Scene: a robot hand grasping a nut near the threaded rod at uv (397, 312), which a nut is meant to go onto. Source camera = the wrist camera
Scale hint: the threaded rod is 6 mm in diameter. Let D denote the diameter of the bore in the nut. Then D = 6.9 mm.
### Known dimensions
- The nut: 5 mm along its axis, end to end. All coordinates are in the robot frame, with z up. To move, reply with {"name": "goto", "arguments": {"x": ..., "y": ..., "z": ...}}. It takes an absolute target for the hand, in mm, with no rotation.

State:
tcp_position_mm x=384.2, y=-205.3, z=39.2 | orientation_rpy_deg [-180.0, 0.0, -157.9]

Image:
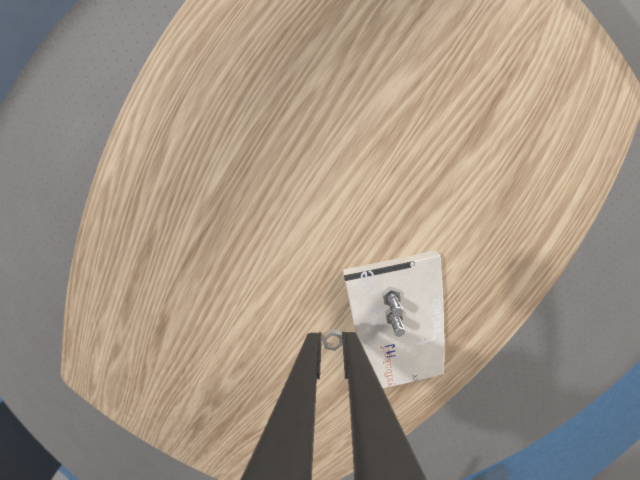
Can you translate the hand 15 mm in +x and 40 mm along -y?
{"name": "goto", "arguments": {"x": 399.2, "y": -245.3, "z": 39.2}}
